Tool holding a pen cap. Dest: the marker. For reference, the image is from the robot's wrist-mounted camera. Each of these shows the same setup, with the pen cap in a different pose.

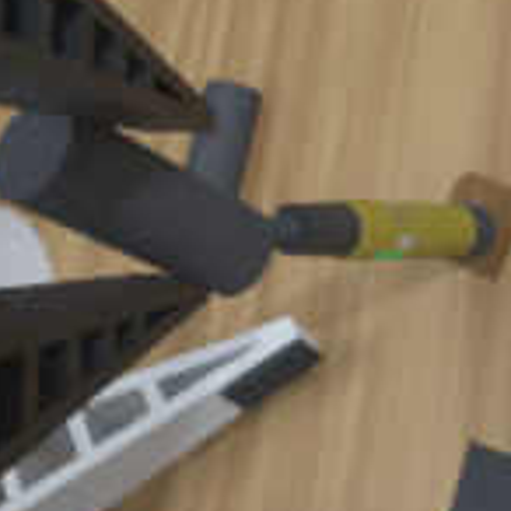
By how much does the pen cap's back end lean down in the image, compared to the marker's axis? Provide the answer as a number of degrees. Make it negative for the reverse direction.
-20
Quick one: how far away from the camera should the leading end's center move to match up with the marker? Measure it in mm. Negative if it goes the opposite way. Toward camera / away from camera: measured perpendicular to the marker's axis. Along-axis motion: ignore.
2
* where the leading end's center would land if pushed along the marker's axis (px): x=263, y=252

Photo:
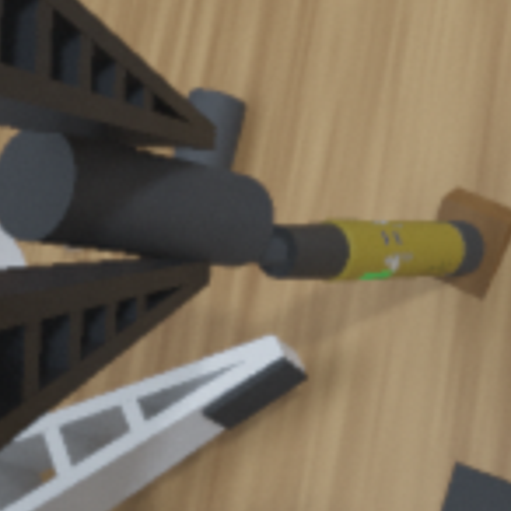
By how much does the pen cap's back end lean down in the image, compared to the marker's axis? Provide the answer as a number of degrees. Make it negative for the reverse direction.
-6
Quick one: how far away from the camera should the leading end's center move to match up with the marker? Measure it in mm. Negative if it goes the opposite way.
1
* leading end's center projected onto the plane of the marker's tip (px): x=242, y=221
